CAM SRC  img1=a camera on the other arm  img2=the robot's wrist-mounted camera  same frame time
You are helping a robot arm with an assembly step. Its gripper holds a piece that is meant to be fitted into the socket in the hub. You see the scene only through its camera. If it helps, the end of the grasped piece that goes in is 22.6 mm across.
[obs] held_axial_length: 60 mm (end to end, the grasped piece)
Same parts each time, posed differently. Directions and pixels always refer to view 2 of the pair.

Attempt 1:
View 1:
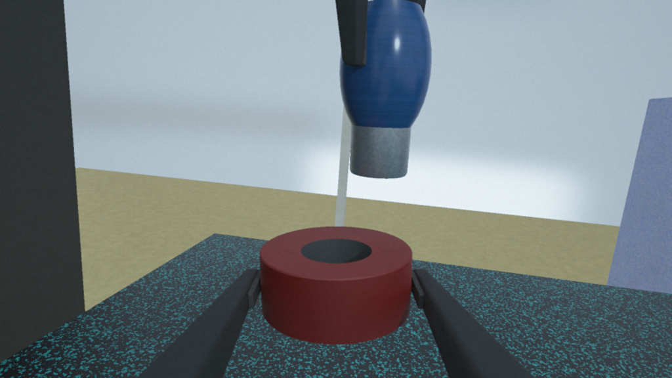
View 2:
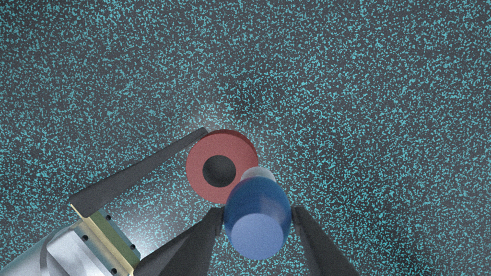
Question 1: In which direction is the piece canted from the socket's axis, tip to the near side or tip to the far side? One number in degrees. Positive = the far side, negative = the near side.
-3
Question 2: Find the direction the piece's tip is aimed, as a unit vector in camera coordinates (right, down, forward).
[0.05, -0.23, 0.97]

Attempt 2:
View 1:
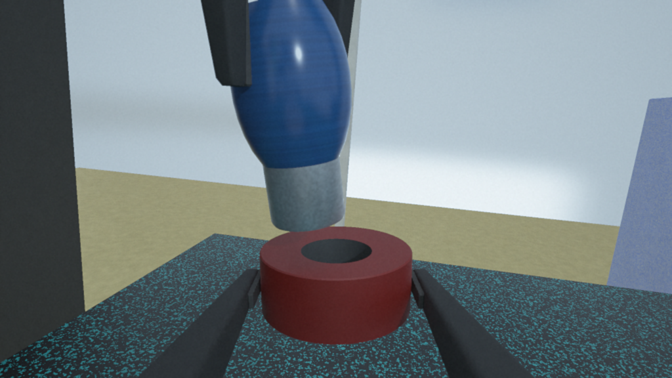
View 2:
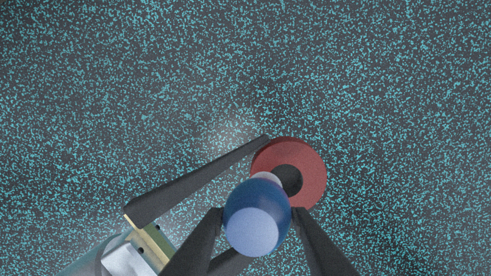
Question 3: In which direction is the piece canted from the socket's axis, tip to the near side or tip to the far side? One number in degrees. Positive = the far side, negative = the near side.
3
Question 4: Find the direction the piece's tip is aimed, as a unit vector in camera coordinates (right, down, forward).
[0.16, -0.14, 0.98]

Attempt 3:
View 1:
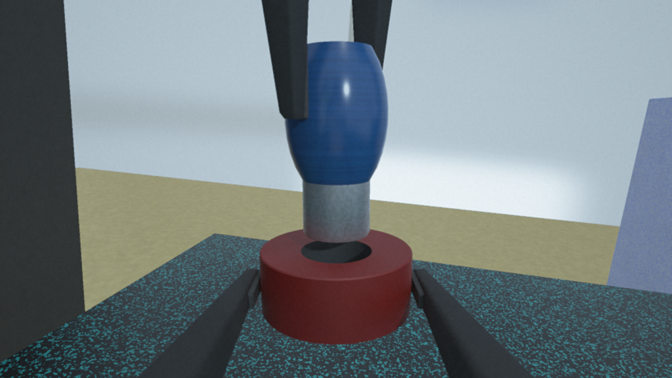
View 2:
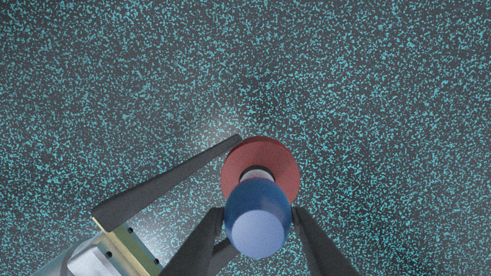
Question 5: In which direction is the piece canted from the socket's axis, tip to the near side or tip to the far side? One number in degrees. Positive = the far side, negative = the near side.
0
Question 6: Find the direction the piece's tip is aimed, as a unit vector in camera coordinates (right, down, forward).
[0.04, -0.18, 0.98]
